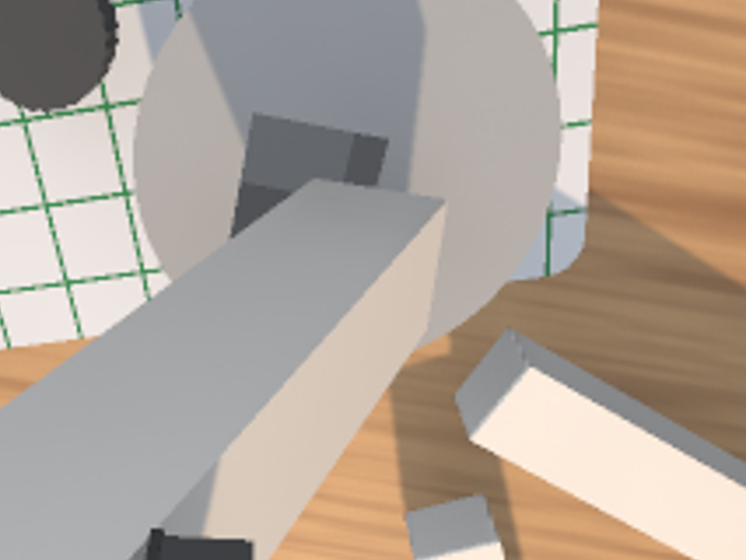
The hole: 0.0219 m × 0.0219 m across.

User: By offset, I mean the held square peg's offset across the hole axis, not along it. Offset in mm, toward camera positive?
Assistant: -10.4 mm
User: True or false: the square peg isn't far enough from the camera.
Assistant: False
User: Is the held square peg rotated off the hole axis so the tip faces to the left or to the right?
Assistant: right
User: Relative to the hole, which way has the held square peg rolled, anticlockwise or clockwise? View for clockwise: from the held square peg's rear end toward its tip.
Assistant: anticlockwise
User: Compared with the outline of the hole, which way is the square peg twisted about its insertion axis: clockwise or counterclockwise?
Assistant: It's twisted counterclockwise.
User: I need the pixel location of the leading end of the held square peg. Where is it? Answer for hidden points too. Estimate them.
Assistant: (372, 254)
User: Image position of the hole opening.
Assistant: (305, 195)
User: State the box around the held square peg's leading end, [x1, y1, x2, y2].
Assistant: [308, 181, 444, 325]
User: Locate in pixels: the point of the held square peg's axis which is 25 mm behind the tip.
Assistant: (316, 312)
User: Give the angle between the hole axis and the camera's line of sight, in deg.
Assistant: 15
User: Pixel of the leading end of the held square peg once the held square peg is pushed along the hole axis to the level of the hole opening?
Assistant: (369, 242)
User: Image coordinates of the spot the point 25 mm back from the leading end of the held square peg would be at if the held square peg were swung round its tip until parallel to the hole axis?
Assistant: (389, 314)
